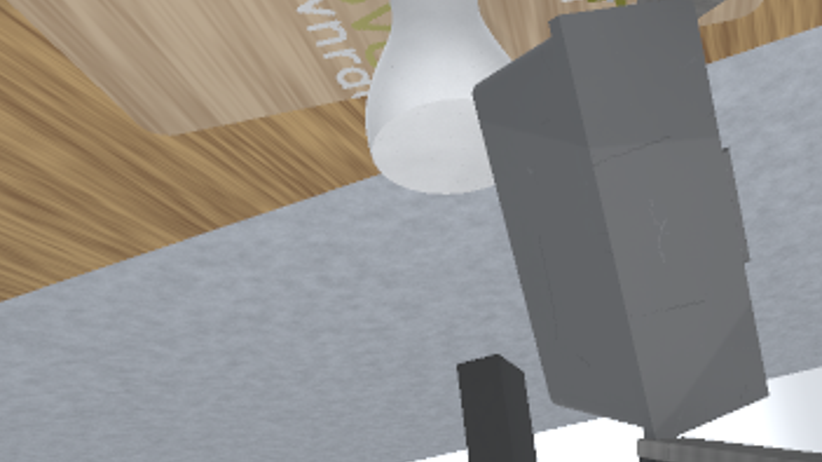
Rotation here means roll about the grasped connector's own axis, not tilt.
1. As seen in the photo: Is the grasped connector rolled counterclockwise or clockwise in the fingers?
Counterclockwise

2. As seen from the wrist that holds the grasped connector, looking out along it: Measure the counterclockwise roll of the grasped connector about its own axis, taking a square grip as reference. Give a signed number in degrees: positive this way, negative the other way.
18

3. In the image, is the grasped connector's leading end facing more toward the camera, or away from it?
Away
